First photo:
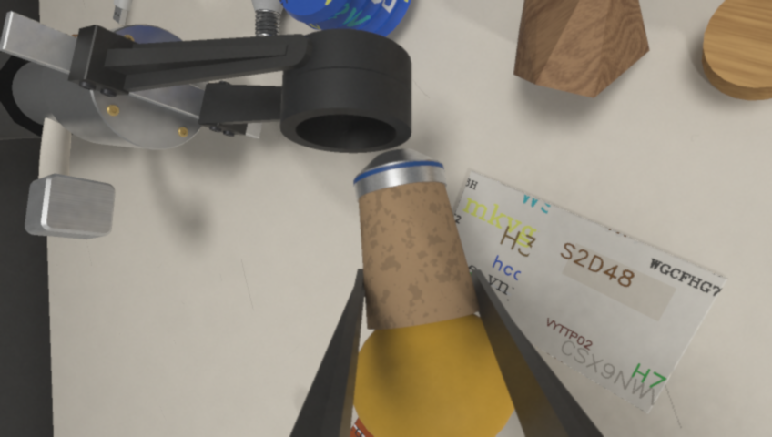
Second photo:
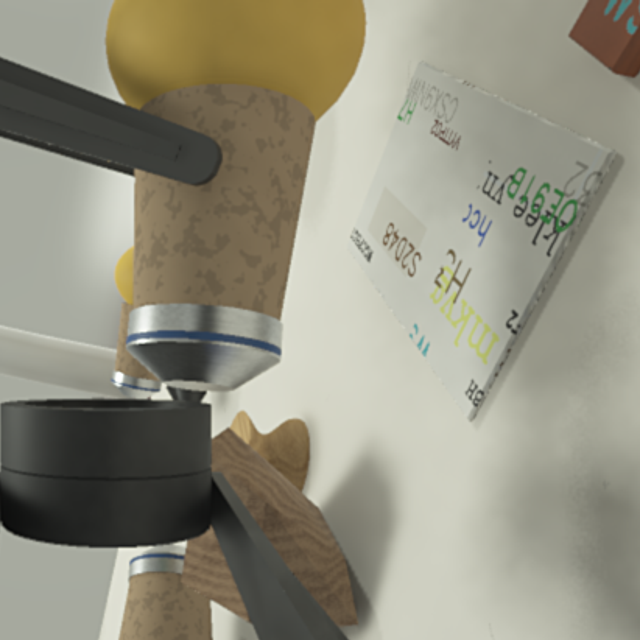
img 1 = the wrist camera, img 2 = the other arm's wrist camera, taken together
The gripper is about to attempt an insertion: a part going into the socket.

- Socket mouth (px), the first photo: (346, 133)
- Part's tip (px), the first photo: (395, 155)
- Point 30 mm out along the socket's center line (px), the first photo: (344, 226)
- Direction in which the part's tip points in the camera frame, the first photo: [-0.16, -0.98, 0.14]
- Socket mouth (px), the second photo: (104, 403)
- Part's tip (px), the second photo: (198, 386)
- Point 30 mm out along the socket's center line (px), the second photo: (105, 251)
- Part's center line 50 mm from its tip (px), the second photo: (220, 153)
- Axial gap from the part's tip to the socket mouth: 3.2 mm
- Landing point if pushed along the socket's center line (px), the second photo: (198, 401)
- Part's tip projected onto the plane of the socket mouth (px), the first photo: (395, 146)

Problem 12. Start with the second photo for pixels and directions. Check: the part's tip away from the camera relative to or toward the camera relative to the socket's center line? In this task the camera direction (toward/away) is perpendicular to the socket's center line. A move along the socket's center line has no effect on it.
Away

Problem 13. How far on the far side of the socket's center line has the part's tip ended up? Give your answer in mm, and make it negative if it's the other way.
7.9

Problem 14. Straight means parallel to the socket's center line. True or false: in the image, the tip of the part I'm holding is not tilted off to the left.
False

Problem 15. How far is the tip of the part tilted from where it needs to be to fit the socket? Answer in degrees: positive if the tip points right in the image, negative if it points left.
-5.5°

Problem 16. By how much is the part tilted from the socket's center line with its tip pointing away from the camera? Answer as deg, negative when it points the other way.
-8.4

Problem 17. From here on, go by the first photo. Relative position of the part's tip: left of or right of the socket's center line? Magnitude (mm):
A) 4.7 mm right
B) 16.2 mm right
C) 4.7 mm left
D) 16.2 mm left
B

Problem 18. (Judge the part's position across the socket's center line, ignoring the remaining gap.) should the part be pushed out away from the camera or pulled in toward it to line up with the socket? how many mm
pulled in toward the camera, 12.5 mm
